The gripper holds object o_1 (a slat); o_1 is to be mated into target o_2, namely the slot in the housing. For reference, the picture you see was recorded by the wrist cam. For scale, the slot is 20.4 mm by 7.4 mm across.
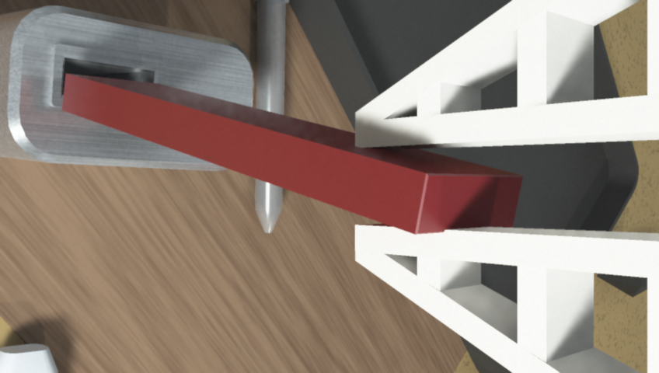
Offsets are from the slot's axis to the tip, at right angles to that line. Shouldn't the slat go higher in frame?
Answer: Yes
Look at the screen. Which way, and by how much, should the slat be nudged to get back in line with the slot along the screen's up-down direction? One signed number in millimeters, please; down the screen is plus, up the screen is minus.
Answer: -2.7 mm
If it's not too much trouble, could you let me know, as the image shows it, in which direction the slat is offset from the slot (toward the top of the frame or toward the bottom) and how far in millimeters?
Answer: Toward the bottom of the frame, 2.7 mm
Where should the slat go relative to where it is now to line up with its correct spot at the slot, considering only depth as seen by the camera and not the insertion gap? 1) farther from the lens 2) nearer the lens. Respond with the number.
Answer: 1
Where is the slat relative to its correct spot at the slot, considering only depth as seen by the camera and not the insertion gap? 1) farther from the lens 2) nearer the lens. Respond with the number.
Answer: 2
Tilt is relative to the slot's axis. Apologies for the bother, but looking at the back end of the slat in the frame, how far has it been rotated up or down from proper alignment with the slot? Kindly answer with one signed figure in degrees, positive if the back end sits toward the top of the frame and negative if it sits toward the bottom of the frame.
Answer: -9°
